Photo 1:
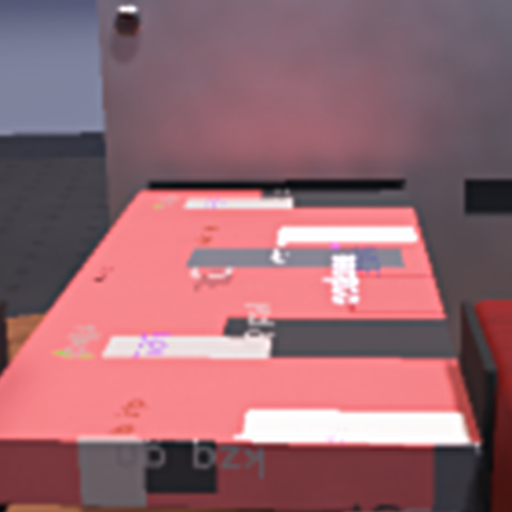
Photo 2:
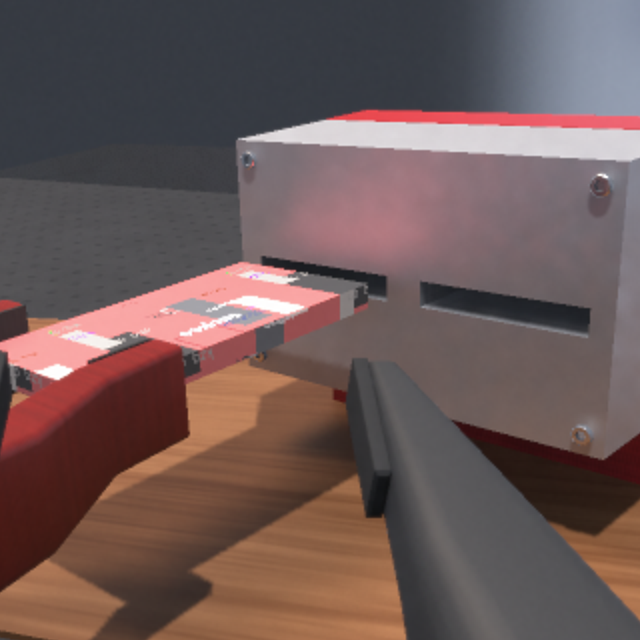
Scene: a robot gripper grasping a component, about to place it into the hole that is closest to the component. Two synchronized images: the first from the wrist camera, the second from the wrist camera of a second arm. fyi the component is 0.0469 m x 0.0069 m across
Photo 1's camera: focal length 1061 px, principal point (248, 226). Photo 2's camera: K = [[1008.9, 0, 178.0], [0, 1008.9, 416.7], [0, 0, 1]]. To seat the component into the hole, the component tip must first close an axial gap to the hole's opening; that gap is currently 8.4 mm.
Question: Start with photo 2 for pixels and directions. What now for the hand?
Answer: It's lined up and straight, so slide it straight in.
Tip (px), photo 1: (273, 210)
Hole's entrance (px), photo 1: (275, 199)
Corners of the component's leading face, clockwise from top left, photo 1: (141, 191), (407, 190), (406, 229), (142, 229)
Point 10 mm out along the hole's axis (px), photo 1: (272, 213)
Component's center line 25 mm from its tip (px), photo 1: (264, 250)
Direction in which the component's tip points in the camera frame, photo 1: [0.08, -0.26, 0.96]
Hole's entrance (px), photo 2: (320, 277)
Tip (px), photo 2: (302, 283)
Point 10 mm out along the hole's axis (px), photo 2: (298, 285)
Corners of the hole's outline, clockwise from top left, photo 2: (260, 255), (387, 275), (387, 301), (261, 278)
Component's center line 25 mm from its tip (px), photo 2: (242, 305)
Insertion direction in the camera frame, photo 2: [0.73, -0.32, 0.61]
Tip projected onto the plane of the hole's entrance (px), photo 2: (320, 277)
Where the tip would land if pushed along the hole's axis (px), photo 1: (275, 198)
